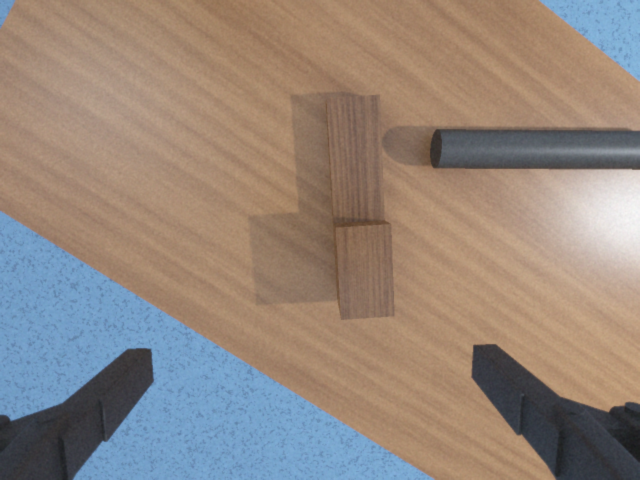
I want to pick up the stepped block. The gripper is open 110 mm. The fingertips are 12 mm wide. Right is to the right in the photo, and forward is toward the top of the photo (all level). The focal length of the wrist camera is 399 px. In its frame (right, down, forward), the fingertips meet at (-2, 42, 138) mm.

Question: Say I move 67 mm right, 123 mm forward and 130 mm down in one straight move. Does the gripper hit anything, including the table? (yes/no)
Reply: no
